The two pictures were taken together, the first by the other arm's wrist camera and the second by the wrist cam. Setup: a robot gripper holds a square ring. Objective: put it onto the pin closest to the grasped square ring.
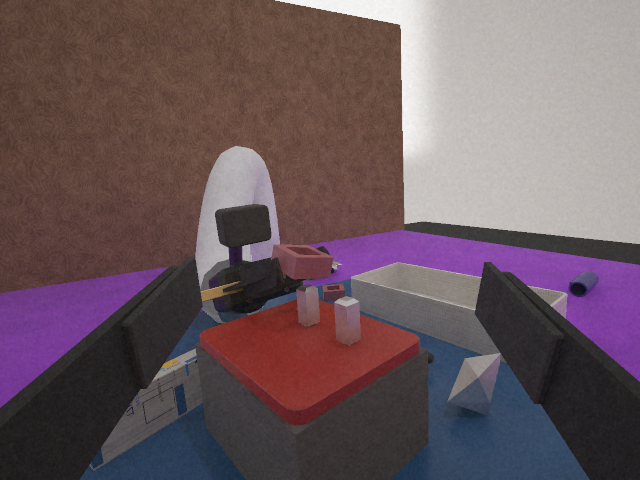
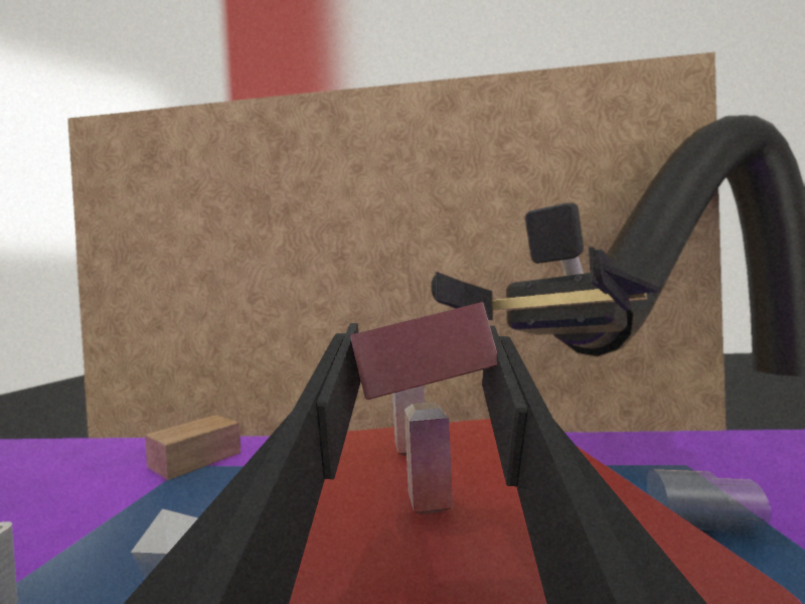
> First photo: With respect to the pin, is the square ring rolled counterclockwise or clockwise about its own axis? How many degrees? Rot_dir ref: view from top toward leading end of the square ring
Clockwise, 3 degrees
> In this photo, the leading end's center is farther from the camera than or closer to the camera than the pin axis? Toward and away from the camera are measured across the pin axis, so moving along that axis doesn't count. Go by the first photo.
Farther
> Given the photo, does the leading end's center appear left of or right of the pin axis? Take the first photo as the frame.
Left
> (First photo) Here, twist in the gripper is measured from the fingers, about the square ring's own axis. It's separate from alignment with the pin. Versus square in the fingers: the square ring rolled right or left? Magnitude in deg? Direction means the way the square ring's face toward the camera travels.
Right, 5 degrees
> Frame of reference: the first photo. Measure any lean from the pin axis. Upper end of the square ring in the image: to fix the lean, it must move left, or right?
left
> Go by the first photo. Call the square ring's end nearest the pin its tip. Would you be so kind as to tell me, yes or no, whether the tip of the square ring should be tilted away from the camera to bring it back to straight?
No
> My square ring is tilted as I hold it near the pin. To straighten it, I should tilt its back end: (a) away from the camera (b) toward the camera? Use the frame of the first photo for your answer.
a
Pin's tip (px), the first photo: x=306, y=285
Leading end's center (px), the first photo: x=299, y=270
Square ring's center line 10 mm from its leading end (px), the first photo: x=302, y=256
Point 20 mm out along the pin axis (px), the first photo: x=304, y=255
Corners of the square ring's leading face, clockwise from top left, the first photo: x=269, y=264, x=305, y=263, x=330, y=277, x=293, y=279
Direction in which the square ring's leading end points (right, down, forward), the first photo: [-0.19, 0.96, 0.19]
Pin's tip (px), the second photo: x=425, y=405
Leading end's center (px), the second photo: x=427, y=378
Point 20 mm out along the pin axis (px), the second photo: x=421, y=329
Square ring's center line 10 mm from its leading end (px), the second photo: x=416, y=338
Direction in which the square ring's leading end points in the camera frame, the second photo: [0.25, 0.96, -0.12]
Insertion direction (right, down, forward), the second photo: [0.05, 1.00, 0.02]
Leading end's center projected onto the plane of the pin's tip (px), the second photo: x=428, y=414
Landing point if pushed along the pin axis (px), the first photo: x=300, y=283
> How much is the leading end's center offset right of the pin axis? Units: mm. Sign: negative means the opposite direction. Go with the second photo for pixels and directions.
1
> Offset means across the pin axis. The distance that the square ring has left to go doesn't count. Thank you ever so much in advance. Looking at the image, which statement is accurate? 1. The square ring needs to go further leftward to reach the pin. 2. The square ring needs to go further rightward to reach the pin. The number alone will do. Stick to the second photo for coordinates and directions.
1
